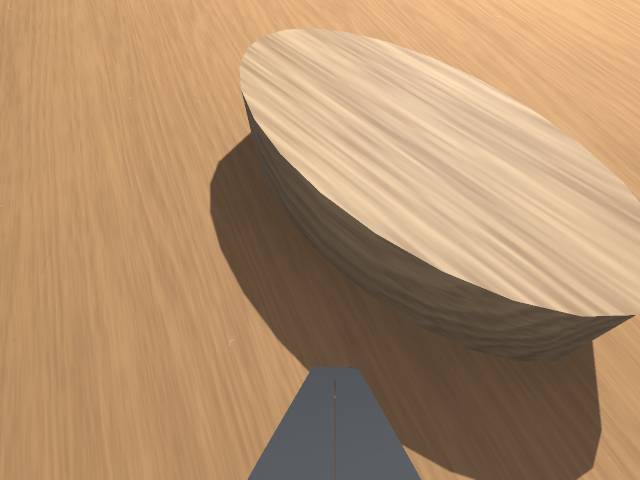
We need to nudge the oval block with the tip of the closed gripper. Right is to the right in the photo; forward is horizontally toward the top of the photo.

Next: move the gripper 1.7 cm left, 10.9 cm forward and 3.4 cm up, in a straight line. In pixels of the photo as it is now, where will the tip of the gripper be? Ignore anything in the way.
(289, 82)

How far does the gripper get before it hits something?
About 4.7 cm
